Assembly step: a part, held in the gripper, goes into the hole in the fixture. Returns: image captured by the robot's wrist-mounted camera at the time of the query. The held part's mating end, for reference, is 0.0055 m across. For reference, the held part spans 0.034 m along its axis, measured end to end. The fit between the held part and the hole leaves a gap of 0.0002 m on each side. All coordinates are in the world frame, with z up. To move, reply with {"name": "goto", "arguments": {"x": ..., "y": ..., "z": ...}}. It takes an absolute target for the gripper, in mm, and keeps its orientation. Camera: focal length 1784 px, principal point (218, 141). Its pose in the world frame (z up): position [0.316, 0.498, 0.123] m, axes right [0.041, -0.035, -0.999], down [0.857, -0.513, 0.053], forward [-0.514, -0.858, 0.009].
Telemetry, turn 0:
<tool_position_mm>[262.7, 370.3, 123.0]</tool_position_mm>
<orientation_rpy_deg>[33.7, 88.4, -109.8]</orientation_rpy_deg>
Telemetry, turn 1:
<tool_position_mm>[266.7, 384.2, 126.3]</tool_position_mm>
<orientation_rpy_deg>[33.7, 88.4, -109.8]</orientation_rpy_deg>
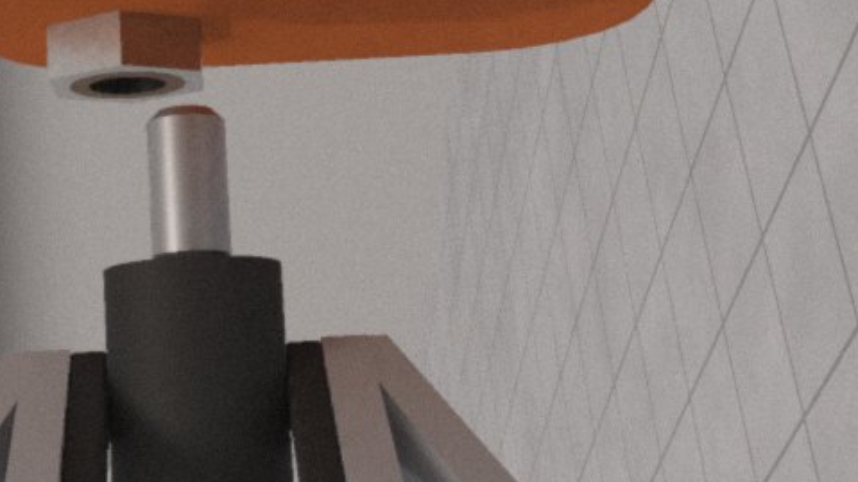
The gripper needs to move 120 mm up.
{"name": "goto", "arguments": {"x": 266.7, "y": 384.2, "z": 246.3}}
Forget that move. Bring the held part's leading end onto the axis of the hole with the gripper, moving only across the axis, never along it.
{"name": "goto", "arguments": {"x": 264.6, "y": 378.4, "z": 130.6}}
